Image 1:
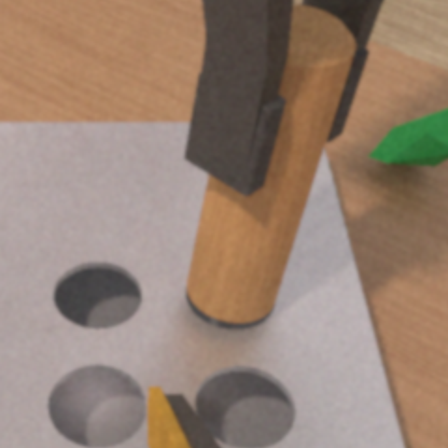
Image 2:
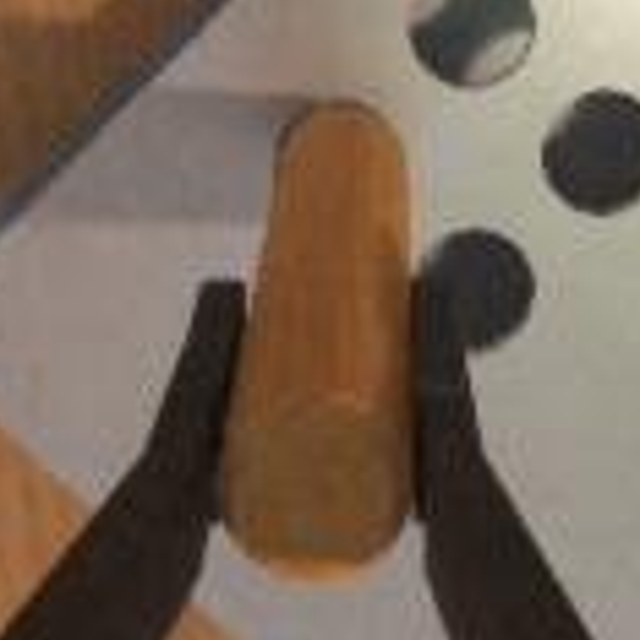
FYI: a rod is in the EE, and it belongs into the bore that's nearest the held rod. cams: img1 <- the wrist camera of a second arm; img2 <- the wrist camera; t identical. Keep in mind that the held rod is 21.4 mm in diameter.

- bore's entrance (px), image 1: x=230, y=294
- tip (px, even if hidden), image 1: x=229, y=295
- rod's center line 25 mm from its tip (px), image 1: x=250, y=215
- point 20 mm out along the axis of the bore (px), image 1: x=241, y=236
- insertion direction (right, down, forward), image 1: [0.02, 0.65, 0.76]
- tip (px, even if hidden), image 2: x=344, y=165
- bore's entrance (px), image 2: x=337, y=165
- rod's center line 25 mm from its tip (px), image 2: x=336, y=253
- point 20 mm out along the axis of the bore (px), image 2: x=342, y=233
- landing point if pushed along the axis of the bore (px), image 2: x=343, y=162
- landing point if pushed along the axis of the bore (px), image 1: x=229, y=298

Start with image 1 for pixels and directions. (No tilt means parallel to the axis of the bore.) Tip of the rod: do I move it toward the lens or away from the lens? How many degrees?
Away from the lens, 4°

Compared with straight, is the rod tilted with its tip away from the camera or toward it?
It's tilted with its tip toward the camera.
